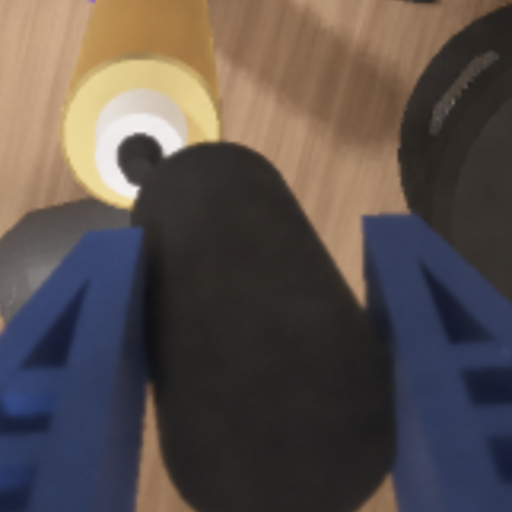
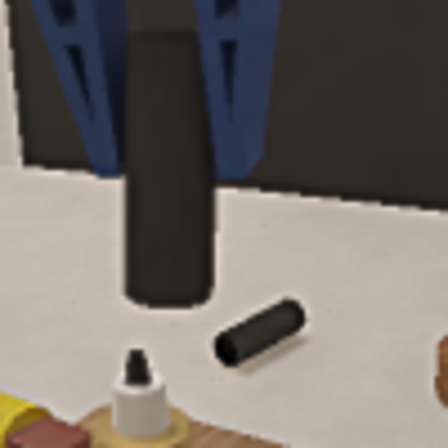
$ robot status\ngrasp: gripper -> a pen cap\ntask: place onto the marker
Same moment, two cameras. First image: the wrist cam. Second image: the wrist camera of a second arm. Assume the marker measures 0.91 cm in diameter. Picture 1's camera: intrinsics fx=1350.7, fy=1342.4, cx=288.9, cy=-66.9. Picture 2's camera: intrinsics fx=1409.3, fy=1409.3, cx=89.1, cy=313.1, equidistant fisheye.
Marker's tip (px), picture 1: [138, 172]
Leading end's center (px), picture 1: [212, 220]
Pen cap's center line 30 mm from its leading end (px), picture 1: [261, 358]
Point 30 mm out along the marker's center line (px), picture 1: [127, 309]
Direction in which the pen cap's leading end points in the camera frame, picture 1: [-0.15, -0.07, 0.99]
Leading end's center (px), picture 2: [167, 294]
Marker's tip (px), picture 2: [136, 353]
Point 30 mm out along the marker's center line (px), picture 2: [121, 167]
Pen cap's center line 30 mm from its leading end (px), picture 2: [173, 97]
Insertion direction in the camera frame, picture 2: [0.08, 0.92, 0.39]
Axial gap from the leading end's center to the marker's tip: 10.8 mm
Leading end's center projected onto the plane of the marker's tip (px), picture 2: [172, 359]
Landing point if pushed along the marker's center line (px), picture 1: [209, 179]
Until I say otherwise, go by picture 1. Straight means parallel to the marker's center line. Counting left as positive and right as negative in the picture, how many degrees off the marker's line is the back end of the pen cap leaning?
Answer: -4.0°
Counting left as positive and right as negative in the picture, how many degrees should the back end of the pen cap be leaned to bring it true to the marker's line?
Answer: 4.0°
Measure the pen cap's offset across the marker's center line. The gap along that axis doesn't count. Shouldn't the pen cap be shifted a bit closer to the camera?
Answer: Yes
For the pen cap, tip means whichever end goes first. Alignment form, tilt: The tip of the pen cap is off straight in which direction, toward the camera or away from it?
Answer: The tip is off straight by 3.9° away from the camera.
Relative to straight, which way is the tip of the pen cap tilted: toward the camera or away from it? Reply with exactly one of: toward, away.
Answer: away
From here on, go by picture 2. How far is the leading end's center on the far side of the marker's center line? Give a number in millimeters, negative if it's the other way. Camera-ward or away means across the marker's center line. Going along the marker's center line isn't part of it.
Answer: -3.3
